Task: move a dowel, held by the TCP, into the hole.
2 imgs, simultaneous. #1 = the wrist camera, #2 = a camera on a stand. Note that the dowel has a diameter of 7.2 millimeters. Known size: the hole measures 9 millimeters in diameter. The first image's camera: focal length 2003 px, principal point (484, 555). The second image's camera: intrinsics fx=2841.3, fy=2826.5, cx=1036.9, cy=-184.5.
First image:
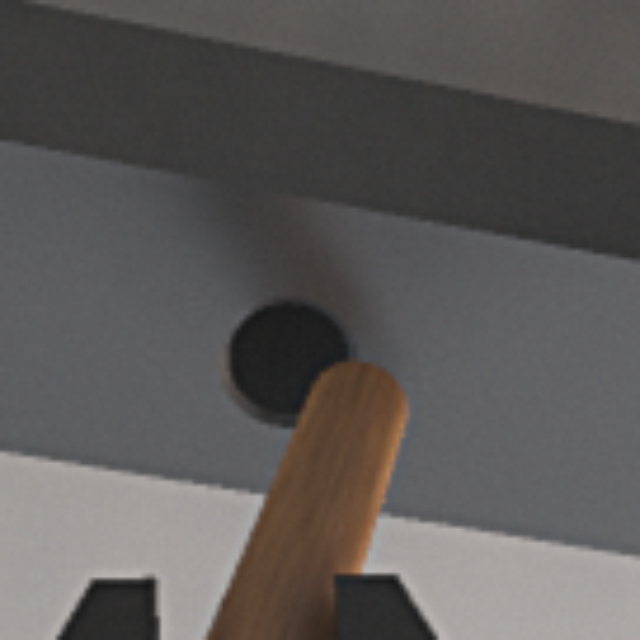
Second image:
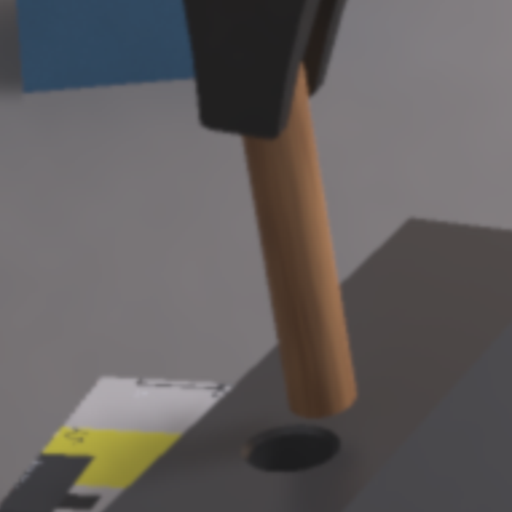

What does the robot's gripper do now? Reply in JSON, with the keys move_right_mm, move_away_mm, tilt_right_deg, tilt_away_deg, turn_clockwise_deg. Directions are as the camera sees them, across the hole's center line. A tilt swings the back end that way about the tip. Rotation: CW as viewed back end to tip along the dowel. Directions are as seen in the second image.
{"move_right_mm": -3.5, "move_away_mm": -4.2, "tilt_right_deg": 6, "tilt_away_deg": 7, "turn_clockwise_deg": 0}
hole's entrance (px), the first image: (288, 363)
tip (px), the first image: (358, 407)
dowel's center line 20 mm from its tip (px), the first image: (319, 515)
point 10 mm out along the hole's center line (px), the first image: (286, 418)
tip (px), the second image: (322, 398)
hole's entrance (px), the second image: (291, 448)
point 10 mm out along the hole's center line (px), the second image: (286, 364)
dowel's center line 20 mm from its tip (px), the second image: (296, 242)
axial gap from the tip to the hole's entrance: 3.3 mm
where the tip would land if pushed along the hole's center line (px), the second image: (323, 426)
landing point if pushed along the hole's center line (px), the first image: (357, 389)
